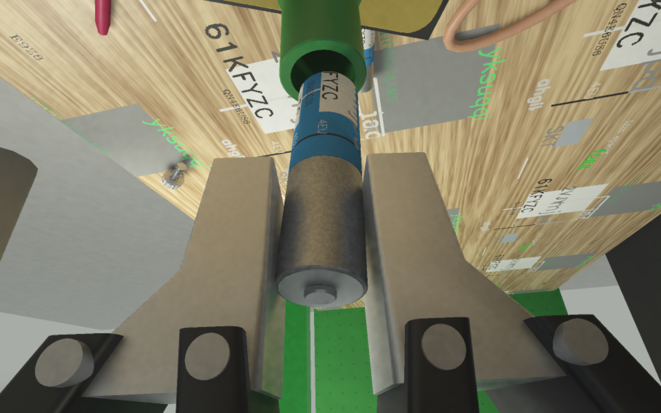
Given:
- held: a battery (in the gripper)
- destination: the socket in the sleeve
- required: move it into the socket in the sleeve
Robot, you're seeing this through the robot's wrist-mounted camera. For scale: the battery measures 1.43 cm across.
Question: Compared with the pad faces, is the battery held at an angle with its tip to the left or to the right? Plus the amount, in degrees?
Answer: Right, 3°
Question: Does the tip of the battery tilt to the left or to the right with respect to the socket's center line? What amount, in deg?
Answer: Right, 3°
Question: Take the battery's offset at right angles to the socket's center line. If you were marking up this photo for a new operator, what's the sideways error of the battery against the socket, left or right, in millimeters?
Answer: Right, 1 mm
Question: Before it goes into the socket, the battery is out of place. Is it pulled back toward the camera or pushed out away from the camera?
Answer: Pushed out
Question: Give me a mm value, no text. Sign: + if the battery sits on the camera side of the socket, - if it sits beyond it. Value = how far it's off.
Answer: -3
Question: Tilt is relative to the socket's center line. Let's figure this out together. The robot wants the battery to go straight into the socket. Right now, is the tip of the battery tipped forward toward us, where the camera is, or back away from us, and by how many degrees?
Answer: Back away from us, 11 degrees.
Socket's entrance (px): [323, 77]
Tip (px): [328, 97]
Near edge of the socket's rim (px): [321, 49]
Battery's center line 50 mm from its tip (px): [320, 290]
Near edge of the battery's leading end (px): [327, 70]
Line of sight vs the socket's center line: 42°
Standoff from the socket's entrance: 4 mm
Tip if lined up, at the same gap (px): [323, 89]
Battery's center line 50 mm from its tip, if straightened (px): [339, 309]
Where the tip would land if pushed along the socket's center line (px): [327, 86]
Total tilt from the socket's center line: 12°
